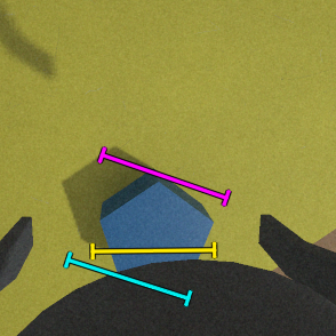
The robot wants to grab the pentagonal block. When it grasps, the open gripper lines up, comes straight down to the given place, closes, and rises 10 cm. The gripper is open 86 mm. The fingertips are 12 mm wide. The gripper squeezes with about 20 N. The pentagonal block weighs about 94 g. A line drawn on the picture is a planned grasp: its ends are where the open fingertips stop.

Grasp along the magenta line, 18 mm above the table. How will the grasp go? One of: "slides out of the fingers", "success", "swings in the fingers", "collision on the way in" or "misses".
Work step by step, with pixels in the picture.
Open fingertips: [102, 155] and [226, 197]
Way in: clear.
The fingers overlap it by 14 mm from their tips.
They meet a corner or a slope.
That's too steep for friction to hold.
Answer: slides out of the fingers
